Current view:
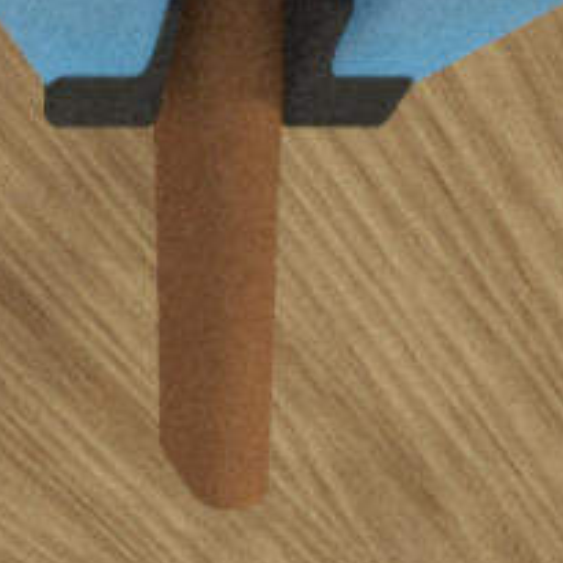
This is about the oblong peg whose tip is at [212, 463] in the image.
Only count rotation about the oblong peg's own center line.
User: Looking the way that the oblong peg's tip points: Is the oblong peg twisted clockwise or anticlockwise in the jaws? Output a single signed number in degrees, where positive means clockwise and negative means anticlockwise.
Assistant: -17.6
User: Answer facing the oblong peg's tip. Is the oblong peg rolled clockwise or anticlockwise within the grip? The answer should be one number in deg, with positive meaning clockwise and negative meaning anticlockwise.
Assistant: 17.6
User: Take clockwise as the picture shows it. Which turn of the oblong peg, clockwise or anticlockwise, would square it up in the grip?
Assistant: Clockwise
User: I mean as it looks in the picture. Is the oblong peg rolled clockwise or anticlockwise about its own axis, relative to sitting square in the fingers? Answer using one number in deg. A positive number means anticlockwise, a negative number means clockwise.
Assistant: 17.6
